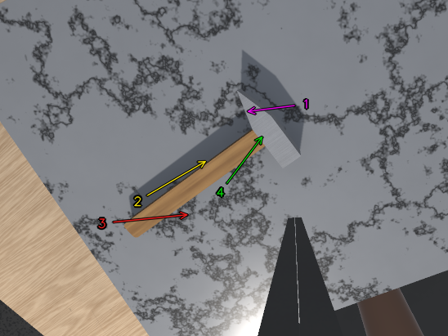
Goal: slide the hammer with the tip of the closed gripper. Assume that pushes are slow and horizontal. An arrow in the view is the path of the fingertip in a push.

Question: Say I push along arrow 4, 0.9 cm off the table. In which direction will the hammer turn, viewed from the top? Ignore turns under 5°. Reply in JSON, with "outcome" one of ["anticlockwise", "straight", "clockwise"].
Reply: {"outcome": "clockwise"}
